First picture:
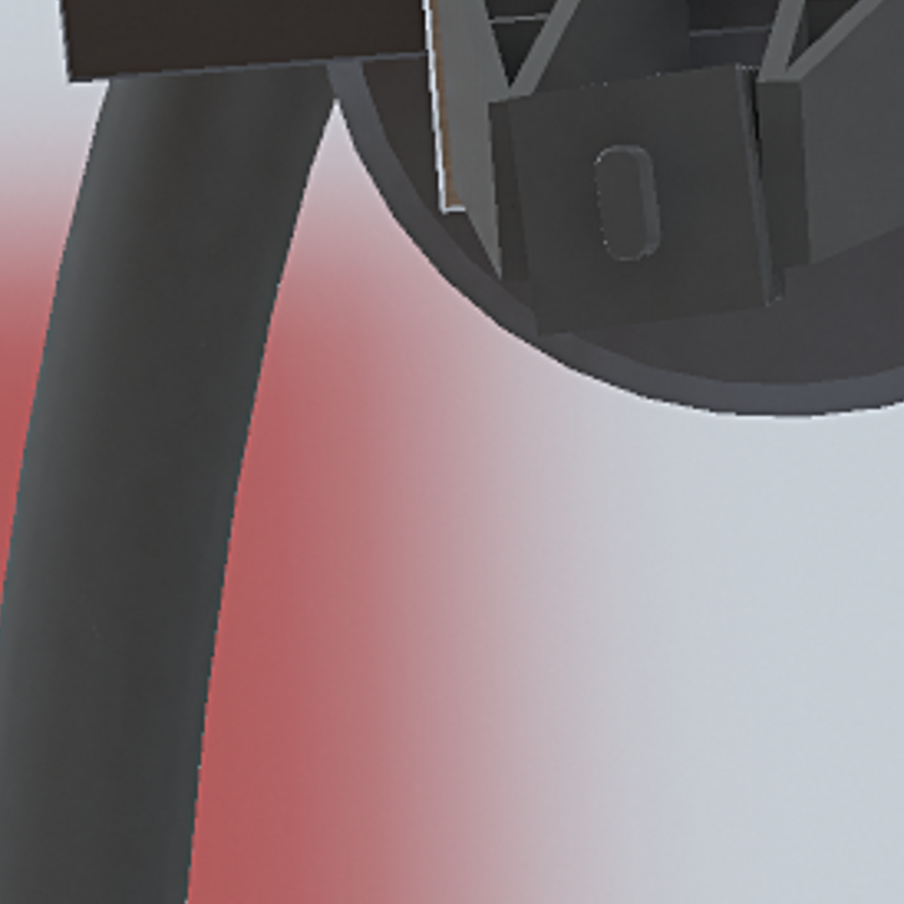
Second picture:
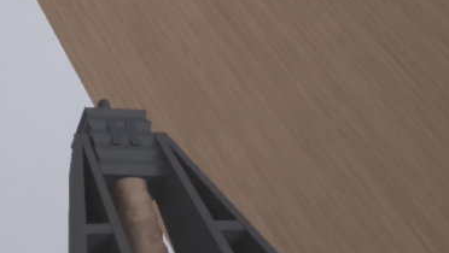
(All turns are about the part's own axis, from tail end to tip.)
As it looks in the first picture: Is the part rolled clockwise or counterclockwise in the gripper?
Counterclockwise
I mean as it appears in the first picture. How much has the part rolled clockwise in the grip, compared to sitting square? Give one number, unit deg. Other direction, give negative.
-5
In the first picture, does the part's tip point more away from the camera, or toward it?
Toward
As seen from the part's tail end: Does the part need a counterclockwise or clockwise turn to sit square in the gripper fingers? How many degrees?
Counterclockwise, 5°
